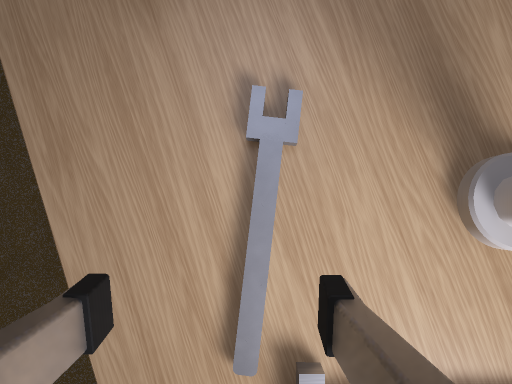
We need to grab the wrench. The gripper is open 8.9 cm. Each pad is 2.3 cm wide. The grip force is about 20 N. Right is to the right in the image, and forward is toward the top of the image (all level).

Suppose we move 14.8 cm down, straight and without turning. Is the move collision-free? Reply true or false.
true

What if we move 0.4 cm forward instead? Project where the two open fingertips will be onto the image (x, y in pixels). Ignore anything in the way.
[112, 291] and [318, 293]

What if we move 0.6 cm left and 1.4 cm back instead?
[97, 335] and [304, 336]

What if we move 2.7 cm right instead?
[175, 302] and [382, 303]

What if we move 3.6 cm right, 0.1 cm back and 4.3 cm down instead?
[210, 282] and [369, 283]

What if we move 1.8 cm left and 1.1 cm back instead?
[71, 326] and [277, 327]

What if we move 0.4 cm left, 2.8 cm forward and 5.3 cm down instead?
[146, 231] and [294, 231]

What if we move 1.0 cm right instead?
[135, 302] and [342, 303]

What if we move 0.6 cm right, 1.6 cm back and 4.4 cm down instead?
[158, 310] and [316, 311]
